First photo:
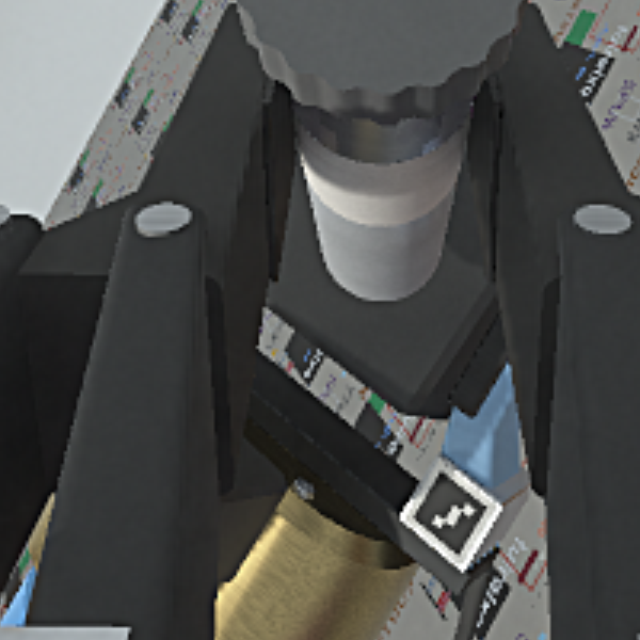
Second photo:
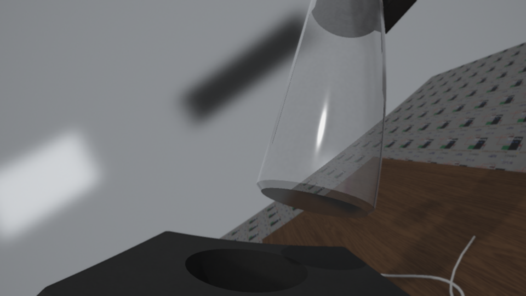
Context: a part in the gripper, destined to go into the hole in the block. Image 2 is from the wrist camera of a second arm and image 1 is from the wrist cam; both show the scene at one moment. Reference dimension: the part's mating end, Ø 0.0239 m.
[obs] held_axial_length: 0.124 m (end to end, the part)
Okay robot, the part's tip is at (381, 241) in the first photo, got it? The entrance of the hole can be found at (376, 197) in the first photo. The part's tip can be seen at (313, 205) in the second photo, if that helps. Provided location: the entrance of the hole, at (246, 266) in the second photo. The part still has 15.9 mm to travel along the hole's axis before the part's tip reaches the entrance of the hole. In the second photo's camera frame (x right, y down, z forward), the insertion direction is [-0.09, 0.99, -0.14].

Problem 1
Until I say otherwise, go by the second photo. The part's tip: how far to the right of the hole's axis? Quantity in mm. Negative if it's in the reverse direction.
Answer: +12.8
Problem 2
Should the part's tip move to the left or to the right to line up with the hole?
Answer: left
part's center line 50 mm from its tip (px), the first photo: (381, 169)
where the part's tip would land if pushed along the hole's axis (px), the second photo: (305, 280)
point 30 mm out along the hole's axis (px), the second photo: (258, 135)
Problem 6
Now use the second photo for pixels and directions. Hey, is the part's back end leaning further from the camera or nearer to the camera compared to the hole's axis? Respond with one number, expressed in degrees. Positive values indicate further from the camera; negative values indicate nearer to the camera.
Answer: +13
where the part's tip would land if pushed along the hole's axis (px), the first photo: (402, 254)
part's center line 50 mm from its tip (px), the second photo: (344, 31)
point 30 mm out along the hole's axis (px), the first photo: (332, 164)
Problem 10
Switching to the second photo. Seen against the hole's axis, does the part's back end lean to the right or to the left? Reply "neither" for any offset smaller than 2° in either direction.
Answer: right
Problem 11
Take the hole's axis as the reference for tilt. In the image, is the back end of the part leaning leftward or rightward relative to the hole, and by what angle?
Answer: Rightward, 10°
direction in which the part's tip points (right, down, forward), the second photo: [-0.28, 0.90, -0.33]
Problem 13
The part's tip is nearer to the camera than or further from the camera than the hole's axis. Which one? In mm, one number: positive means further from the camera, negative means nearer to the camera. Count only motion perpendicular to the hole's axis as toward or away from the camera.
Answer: -5.6
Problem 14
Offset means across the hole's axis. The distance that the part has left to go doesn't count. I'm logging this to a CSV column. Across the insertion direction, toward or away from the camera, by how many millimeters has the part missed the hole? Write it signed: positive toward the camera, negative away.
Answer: 5.6
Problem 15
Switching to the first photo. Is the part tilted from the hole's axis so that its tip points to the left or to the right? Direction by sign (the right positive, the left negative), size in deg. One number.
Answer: -16
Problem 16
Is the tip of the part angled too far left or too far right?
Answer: Too far left
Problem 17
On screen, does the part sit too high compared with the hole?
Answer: No
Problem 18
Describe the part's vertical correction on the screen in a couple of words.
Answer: Move it up
